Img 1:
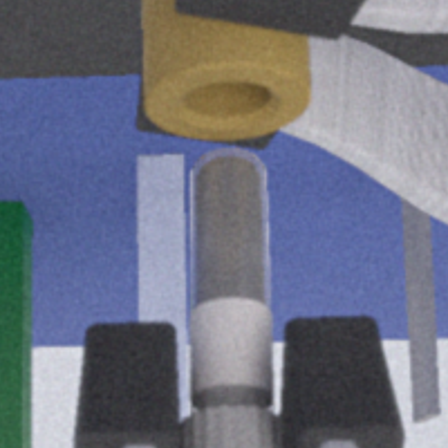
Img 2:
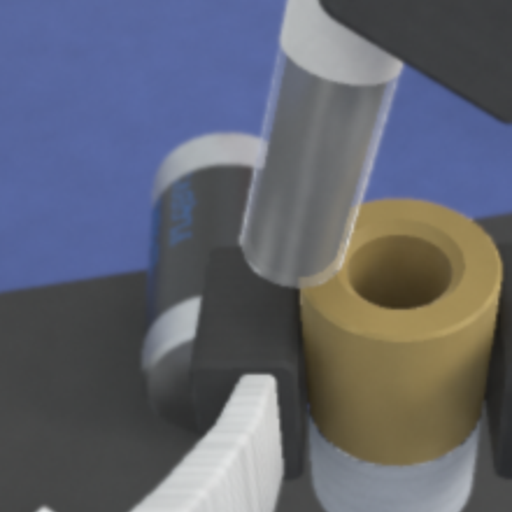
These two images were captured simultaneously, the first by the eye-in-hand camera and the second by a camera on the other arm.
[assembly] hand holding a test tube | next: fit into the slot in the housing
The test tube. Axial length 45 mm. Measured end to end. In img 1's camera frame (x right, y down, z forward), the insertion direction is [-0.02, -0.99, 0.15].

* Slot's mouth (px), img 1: (227, 106)
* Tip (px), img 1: (228, 169)
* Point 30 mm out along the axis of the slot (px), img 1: (234, 349)
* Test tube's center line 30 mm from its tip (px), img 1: (231, 376)
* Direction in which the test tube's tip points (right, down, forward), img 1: [0.01, -0.92, 0.38]
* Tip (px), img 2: (290, 256)
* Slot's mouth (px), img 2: (399, 262)
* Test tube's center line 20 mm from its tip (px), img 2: (336, 73)
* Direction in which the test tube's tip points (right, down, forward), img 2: [-0.21, 0.70, 0.68]
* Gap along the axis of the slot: 3.5 mm
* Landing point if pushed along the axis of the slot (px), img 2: (292, 281)
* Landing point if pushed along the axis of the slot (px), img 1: (227, 143)

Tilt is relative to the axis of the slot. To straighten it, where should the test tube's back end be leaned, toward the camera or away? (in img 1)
It should be leaned away from the camera.

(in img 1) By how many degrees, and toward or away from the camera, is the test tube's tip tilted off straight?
14 degrees, away from the camera.

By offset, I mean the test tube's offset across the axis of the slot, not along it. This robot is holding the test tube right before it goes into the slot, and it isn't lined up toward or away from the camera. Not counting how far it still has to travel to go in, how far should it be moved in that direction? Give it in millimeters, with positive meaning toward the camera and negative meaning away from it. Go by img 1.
+10.9 mm

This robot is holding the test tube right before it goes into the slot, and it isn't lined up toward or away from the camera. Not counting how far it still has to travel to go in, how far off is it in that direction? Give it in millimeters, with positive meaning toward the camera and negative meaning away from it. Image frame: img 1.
-10.9 mm

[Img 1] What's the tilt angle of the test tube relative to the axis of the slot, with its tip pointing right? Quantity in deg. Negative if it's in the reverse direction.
1

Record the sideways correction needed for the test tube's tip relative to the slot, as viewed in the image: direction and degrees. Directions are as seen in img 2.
Right, 14°

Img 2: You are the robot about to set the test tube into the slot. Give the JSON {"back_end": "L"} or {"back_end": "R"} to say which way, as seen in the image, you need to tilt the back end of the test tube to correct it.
{"back_end": "L"}

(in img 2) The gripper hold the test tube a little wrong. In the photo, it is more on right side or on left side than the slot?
Left side

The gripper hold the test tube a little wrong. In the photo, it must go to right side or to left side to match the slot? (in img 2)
Right side
